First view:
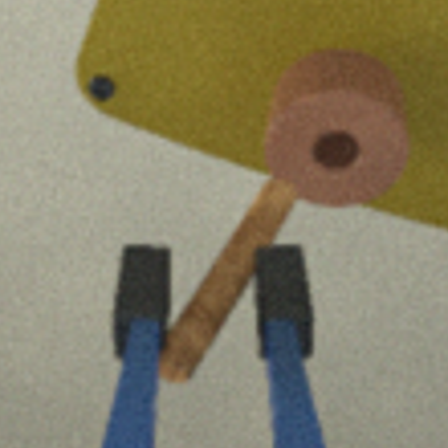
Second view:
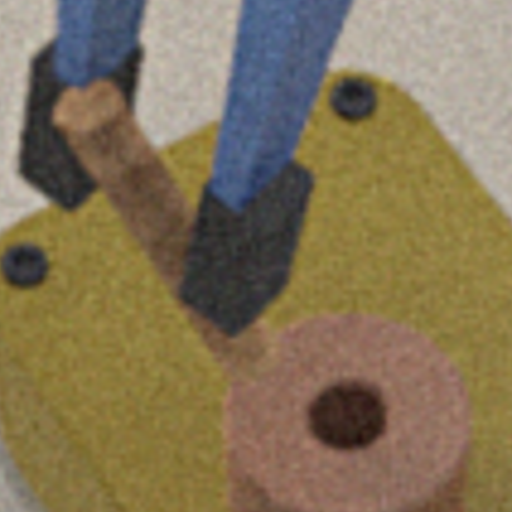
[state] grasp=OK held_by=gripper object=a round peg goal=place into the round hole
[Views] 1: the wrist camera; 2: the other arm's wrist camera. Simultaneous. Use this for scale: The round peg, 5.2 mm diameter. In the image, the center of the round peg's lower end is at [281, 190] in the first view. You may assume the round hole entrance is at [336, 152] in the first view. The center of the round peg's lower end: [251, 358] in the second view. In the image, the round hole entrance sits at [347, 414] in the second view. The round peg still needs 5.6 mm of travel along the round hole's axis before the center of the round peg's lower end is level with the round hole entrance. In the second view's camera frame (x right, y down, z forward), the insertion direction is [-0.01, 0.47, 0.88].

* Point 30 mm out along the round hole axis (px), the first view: [332, 285]
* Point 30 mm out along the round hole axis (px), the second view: [349, 207]
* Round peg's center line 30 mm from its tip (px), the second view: [108, 139]
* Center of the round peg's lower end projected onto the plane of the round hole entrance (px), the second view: [253, 394]
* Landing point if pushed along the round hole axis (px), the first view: [283, 169]
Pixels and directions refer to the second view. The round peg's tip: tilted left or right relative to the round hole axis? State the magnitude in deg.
Right, 20°
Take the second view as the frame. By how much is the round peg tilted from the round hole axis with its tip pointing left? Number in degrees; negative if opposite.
-20
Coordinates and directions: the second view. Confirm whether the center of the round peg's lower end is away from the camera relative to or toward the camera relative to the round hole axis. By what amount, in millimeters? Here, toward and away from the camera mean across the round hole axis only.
Away, 2 mm
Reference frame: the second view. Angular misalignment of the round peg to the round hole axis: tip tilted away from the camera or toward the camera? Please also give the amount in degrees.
Toward, 4°
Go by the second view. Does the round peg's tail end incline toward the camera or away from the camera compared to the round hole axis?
Away
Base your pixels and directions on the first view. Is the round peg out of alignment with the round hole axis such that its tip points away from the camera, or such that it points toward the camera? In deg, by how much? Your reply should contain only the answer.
Toward, 11°
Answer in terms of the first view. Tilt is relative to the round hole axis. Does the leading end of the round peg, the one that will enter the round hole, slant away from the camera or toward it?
toward
